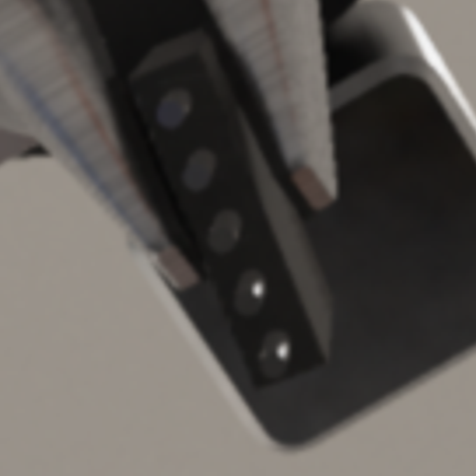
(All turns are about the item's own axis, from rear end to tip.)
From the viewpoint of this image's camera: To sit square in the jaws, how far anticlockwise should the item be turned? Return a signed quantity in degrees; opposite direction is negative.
9
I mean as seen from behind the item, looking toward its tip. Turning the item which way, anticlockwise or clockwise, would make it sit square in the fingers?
clockwise
